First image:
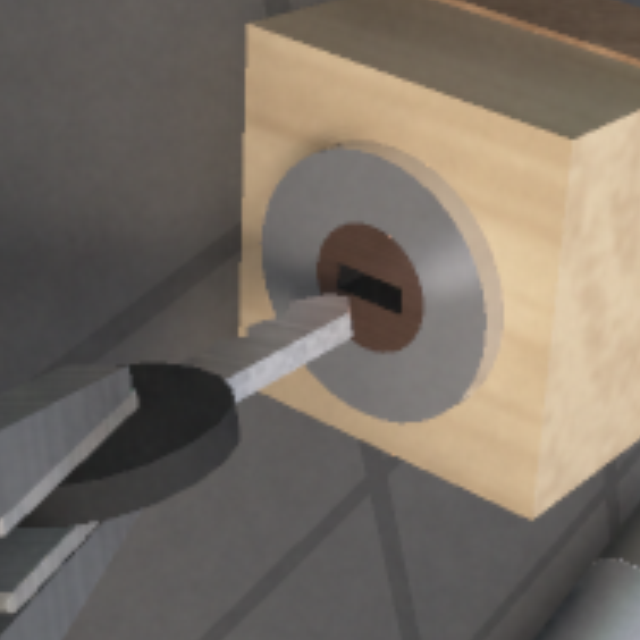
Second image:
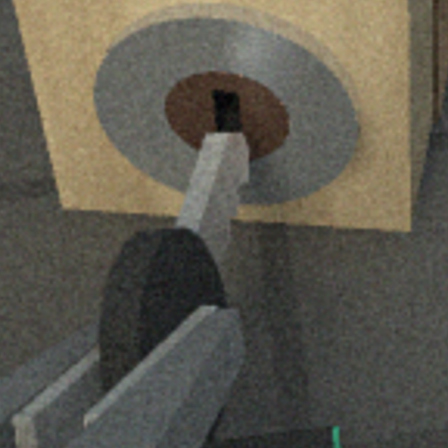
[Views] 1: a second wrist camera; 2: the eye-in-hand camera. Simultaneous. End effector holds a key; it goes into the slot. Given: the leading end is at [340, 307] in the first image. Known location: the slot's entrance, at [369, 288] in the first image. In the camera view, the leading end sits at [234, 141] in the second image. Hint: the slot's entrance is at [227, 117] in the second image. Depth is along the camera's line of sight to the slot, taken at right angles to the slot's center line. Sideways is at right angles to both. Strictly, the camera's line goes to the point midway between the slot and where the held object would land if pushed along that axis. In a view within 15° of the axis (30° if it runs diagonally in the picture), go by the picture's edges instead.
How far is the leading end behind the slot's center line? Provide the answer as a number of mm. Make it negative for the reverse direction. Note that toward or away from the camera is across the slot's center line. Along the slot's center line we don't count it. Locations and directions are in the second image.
0.4
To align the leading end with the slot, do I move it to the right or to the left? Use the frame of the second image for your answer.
Left
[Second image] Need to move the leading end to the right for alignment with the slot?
No
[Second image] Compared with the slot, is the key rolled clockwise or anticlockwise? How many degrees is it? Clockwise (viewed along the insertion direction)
Anticlockwise, 12 degrees
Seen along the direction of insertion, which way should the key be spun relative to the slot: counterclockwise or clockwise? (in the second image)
It should be spun clockwise.
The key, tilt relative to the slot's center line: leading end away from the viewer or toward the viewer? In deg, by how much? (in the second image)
Away, 1 degree
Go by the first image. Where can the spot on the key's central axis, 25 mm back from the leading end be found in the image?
[142, 414]
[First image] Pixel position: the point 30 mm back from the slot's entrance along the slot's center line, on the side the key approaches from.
[129, 406]
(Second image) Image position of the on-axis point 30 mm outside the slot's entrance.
[155, 315]
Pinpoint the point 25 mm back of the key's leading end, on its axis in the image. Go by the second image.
[182, 305]
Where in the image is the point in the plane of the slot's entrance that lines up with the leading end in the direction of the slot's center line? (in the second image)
[240, 123]
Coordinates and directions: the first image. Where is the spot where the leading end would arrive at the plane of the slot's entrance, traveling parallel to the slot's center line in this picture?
[362, 297]
